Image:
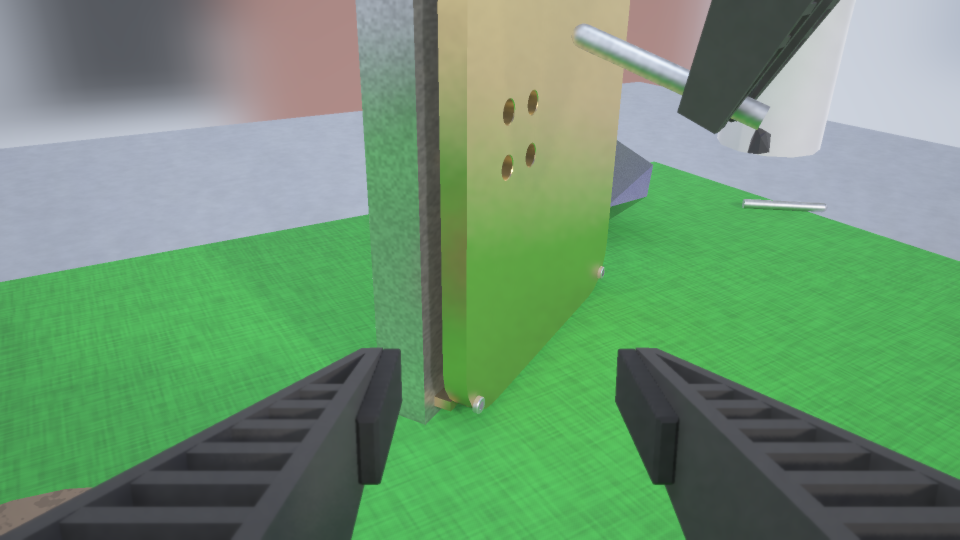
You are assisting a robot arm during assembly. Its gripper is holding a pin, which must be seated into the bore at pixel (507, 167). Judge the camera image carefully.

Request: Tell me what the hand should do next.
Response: Swing the pin's rear end 18 deg toward the top of the picture and 7 deg to the near side, pivoting on its tip. Shift the pin 30.0 mm toward the bottom of the picture and 16.2 mm to the far side. Then push it straight in.
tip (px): (573, 31)
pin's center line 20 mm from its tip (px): (665, 73)
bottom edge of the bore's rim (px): (506, 179)
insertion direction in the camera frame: [-0.88, -0.21, 0.43]
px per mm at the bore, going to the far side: 1.8
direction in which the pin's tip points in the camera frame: [-0.84, -0.48, 0.23]
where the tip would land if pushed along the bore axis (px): (491, 26)
